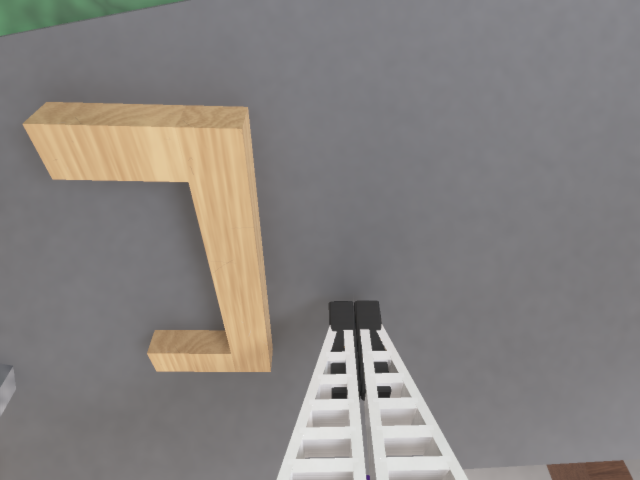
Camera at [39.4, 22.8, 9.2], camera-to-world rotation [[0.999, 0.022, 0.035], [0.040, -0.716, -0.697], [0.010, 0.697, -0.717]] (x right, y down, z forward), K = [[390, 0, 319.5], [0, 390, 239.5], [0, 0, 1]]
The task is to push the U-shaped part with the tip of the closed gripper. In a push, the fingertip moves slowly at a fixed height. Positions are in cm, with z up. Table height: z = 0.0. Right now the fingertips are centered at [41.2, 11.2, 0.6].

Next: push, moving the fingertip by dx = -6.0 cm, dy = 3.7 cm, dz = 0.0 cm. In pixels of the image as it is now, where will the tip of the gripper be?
[162, 226]

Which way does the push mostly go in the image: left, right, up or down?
left

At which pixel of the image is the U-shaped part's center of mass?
[213, 275]

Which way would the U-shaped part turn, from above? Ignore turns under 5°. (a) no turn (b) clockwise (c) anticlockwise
c

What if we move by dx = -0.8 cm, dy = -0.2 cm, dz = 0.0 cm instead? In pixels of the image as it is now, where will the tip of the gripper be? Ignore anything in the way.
[332, 309]
